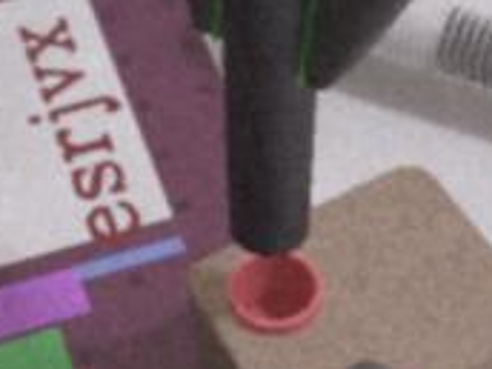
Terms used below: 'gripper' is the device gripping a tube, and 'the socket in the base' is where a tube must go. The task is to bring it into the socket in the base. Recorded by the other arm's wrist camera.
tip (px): x=269, y=224
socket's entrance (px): x=275, y=286
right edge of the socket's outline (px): x=316, y=285
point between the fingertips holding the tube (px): x=273, y=50
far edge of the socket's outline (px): x=273, y=253
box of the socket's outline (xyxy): [234, 253, 315, 320]
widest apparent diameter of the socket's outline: 82 px
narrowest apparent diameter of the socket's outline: 67 px
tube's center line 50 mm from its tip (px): x=270, y=42
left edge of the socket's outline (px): x=234, y=288
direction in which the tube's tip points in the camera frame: [-0.03, 0.44, 0.90]
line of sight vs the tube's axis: 39°
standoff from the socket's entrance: 23.8 mm
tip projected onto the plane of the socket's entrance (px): x=272, y=290
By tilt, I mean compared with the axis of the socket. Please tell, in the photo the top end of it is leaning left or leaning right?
right
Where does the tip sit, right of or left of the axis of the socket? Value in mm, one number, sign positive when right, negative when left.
-0.7
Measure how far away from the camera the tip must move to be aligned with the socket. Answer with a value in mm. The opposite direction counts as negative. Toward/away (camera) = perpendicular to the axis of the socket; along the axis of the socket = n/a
+1.0
